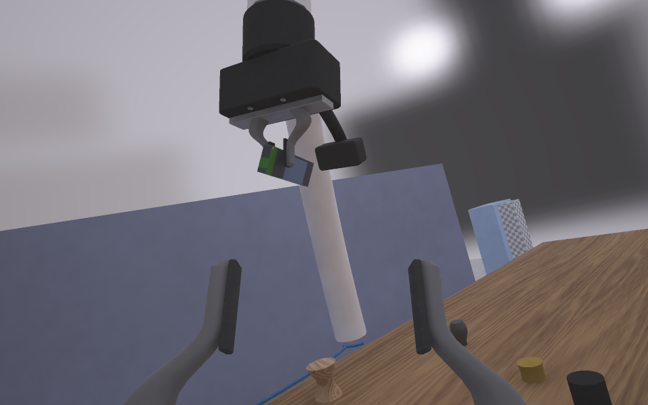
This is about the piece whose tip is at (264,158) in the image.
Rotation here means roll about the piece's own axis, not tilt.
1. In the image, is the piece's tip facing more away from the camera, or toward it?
Toward

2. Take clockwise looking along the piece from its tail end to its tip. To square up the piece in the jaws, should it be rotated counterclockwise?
No

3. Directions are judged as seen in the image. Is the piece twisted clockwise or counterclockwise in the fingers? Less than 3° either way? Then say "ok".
Clockwise

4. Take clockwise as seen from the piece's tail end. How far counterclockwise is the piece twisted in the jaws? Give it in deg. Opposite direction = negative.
18
